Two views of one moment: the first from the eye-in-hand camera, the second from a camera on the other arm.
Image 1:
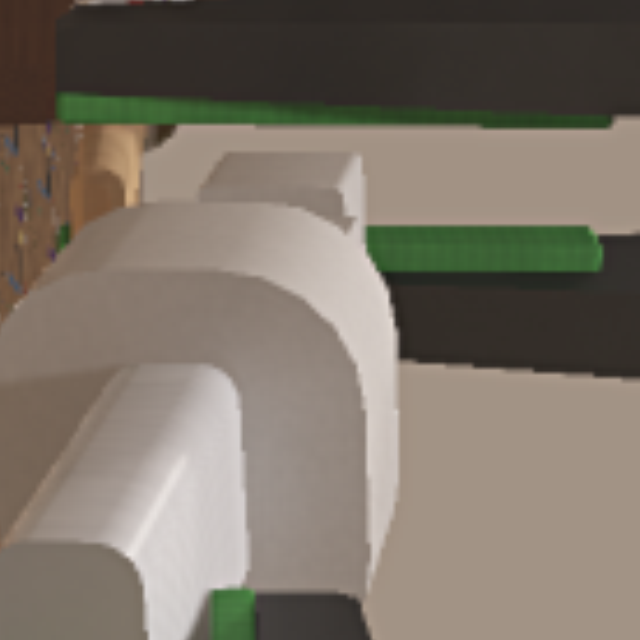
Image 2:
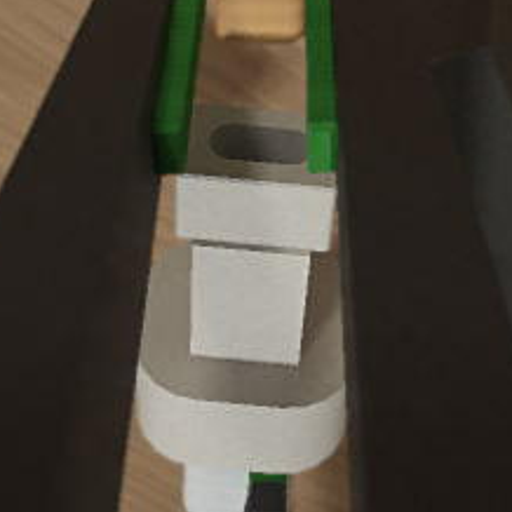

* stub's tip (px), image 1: (97, 235)
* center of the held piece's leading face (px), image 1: (296, 259)
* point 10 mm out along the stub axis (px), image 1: (89, 288)
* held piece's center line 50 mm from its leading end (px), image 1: (152, 528)
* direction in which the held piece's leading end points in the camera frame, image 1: [0.12, -0.44, 0.89]
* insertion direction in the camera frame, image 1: [-0.04, -0.52, 0.85]
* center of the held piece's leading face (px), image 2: (261, 144)
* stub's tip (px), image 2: (261, 38)
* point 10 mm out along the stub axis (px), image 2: (263, 112)
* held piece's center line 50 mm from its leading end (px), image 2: (243, 416)
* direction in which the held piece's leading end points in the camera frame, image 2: [0.08, -0.77, -0.63]
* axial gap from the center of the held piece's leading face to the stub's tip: 3.0 mm
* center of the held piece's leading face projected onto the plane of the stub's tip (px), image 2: (260, 119)
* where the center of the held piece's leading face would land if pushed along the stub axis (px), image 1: (296, 244)

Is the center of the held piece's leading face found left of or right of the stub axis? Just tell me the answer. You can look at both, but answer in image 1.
right

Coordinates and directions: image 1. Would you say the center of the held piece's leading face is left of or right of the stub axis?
right

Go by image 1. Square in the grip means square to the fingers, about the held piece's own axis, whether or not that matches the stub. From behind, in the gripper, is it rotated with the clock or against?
against

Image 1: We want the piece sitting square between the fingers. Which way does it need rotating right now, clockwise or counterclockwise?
It needs rotating clockwise, by 3°.

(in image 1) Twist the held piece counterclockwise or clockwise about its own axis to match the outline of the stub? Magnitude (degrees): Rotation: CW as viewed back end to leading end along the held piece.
clockwise, 3 degrees

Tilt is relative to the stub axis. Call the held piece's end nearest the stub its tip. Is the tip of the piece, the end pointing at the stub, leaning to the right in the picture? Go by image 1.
Yes

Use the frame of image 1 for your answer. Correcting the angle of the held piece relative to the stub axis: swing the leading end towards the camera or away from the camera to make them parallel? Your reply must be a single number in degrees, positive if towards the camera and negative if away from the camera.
4

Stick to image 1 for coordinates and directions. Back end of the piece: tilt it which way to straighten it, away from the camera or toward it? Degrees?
Away from the camera, 4°

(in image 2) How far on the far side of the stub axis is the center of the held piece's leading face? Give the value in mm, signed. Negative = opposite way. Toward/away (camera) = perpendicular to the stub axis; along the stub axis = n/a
-14.4

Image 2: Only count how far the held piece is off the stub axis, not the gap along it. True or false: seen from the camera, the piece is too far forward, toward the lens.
True
